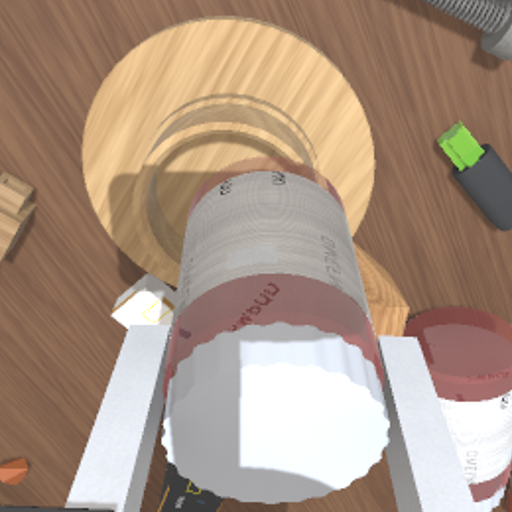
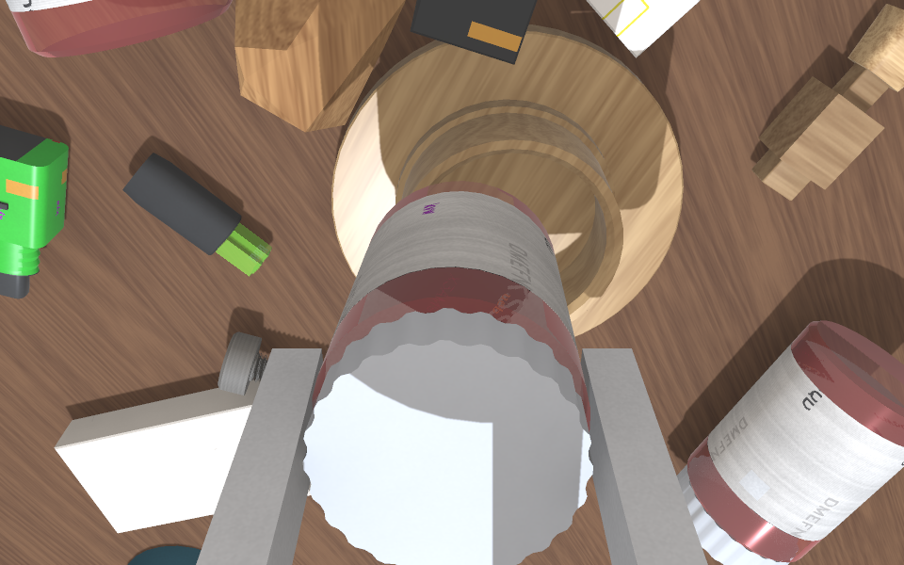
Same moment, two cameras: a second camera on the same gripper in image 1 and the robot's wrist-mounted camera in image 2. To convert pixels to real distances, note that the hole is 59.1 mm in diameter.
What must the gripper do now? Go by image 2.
Swing the held jar's rear end 7° away from the viewer, pivoting on its leading end. Move the held jar 15 mm to the right. Then guide it straight in.
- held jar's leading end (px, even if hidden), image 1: [266, 225]
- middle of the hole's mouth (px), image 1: [226, 214]
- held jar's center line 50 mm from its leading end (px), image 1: [271, 322]
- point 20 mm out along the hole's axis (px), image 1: [222, 240]
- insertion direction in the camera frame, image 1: [0.00, -0.52, 0.86]
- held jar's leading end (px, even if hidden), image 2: [461, 270]
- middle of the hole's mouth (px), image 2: [509, 248]
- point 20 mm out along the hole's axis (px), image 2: [514, 282]
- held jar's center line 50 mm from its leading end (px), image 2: [454, 355]
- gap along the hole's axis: 10 mm
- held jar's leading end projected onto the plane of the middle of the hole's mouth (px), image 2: [460, 253]
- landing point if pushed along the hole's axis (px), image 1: [267, 212]
